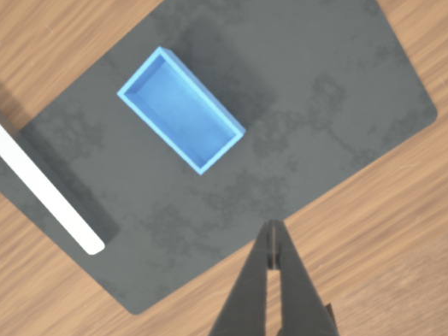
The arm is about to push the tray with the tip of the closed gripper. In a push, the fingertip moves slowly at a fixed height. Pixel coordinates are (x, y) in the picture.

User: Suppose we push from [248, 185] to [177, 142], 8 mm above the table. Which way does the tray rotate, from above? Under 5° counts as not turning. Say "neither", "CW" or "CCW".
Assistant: CW
